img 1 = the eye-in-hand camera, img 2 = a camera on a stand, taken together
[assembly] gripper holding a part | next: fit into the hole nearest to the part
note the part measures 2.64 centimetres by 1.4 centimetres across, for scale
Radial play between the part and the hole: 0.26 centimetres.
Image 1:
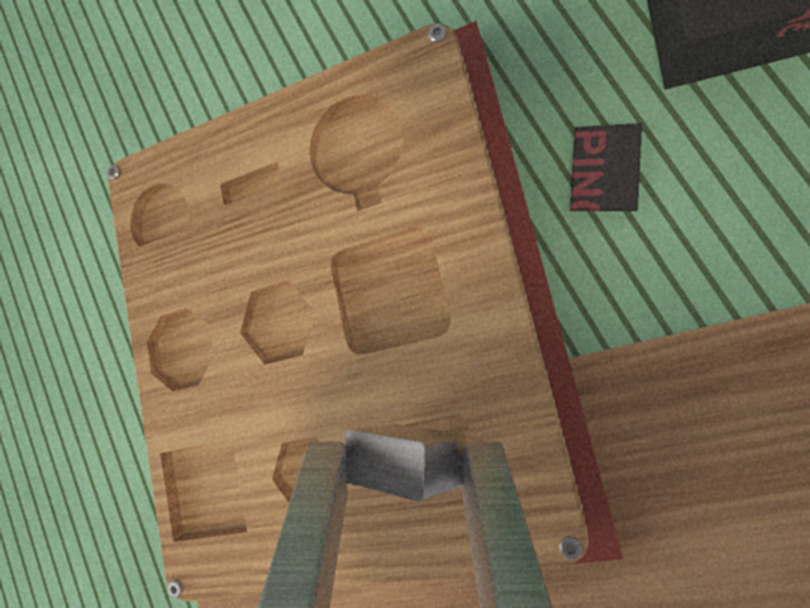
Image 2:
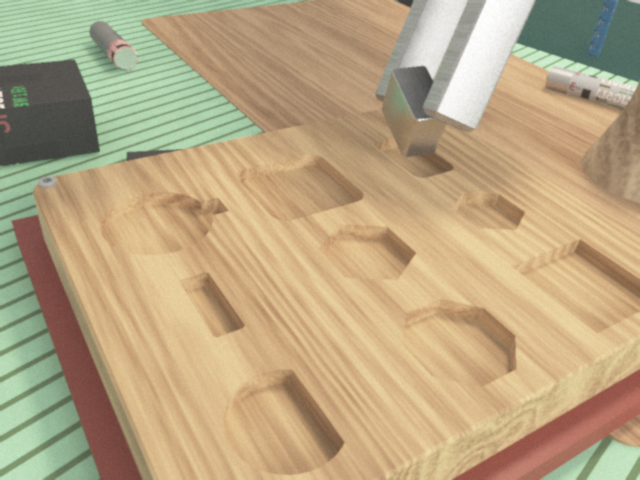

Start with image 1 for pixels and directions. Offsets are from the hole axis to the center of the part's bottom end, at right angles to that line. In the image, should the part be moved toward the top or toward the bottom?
Bottom
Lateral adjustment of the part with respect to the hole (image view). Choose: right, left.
Left
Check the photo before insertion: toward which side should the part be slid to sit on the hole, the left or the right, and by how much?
The left, 3.1 mm
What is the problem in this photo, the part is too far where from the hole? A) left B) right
B
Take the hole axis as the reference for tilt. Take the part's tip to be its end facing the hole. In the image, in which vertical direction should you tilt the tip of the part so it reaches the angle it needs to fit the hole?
Up
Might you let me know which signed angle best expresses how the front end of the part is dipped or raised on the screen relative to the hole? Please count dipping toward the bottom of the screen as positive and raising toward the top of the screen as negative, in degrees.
+4°
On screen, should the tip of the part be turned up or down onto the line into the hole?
up
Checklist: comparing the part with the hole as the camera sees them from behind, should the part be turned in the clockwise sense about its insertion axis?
No
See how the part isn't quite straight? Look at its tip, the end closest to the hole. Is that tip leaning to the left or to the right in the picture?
Right
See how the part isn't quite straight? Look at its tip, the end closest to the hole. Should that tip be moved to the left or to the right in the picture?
Left
